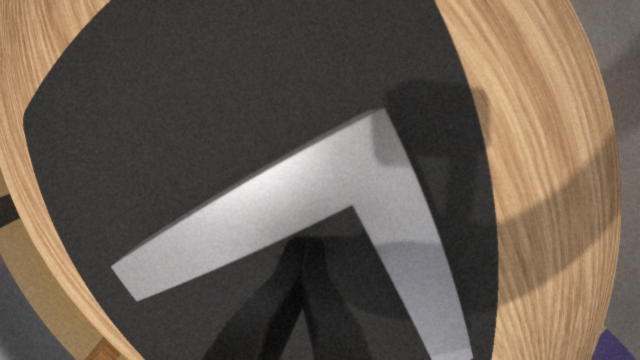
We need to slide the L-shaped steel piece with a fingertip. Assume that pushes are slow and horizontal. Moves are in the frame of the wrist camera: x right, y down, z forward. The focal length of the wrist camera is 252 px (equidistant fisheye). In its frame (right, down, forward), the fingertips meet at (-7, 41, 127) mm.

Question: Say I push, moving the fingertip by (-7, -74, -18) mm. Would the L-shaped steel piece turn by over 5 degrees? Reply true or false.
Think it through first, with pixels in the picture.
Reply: The push goes from (306, 257) to (288, 105).
In the picture, it goes mostly up.
The center of mass is at (328, 260). Projected to the push's height, it's at (328, 247).
The push's line passes left of the center of mass.
Pushing up, left of the center of mass, turns it clockwise.
Answer: true
